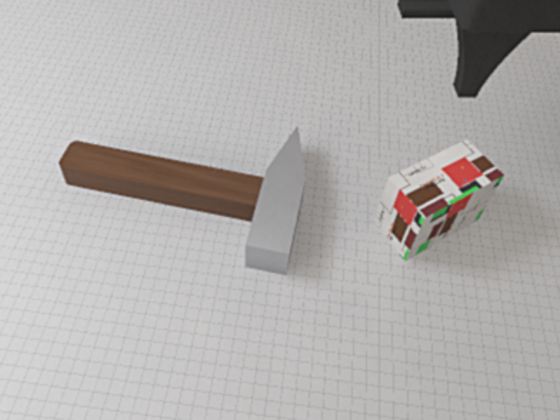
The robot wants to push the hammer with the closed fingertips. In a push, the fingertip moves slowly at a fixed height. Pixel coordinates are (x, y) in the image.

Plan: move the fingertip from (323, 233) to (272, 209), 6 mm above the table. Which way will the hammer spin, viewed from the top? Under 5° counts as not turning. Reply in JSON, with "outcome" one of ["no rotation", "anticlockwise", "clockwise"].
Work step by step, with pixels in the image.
In the image, it goes mostly left.
The center of mass is at (270, 203). Projected to the push's height, it's at (269, 210).
The push's line passes through the center of mass.
Pushing left, through the center of mass, slides it with almost no turn.
Answer: {"outcome": "no rotation"}
